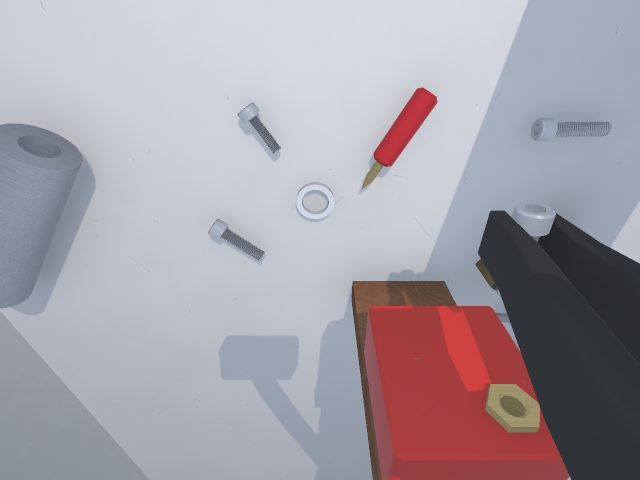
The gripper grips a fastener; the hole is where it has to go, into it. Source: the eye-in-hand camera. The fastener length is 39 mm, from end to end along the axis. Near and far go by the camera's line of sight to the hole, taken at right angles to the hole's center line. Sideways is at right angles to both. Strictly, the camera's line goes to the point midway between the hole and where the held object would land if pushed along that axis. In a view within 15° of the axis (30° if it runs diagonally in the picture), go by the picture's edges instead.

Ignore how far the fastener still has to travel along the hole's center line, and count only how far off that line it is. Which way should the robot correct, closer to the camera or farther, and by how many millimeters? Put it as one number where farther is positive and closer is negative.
-21.4 mm
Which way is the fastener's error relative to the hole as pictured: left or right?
Left
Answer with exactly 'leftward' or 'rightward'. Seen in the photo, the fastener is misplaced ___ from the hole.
leftward
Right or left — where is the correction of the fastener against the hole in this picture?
Right
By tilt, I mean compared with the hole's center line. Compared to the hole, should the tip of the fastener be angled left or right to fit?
Left.
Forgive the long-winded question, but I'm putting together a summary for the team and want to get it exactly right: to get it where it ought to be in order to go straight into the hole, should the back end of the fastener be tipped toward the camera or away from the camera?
Away
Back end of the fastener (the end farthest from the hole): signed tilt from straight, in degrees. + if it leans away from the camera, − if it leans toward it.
-2°
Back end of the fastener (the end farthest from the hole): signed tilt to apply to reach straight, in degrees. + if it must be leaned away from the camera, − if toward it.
2°
